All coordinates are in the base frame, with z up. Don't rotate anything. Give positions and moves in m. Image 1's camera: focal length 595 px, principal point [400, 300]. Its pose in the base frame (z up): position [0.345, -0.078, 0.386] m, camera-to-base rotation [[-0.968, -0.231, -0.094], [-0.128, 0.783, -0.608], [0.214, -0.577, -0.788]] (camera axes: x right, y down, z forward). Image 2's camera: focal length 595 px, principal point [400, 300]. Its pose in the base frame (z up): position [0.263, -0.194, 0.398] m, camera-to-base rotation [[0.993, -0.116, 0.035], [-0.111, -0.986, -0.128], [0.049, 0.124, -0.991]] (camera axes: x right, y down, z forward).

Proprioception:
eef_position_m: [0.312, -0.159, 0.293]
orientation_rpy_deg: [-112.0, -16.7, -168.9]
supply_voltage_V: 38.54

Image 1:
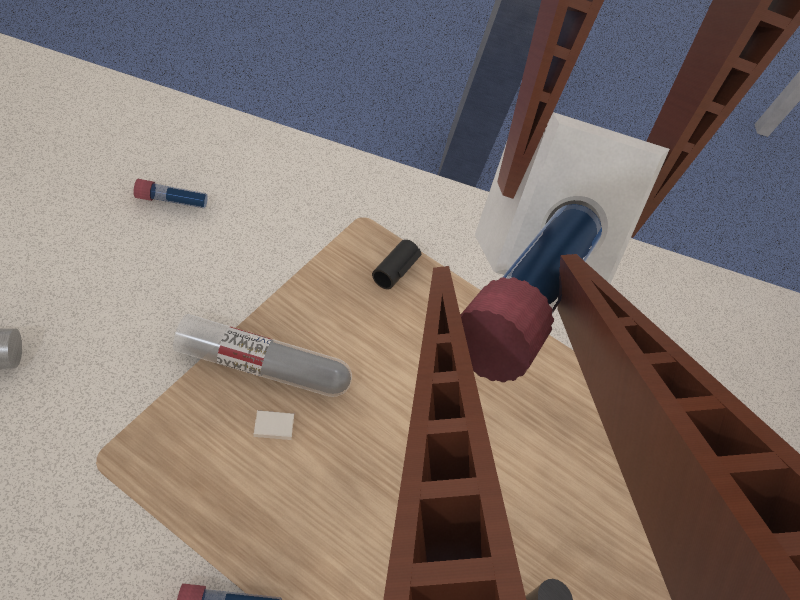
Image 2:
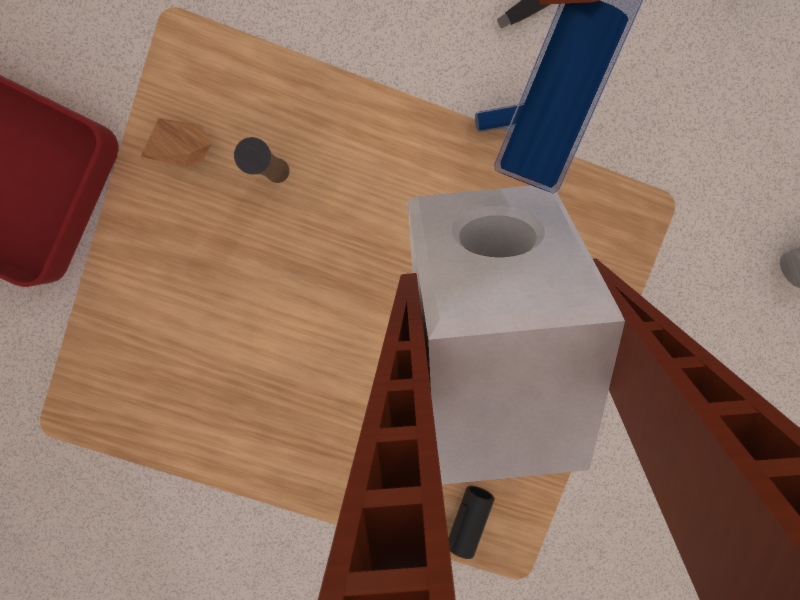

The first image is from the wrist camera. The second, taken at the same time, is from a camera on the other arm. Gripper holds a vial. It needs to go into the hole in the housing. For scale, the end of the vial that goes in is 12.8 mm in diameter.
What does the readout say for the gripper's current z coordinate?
0.293 m

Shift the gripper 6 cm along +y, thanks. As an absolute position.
[0.312, -0.099, 0.293]
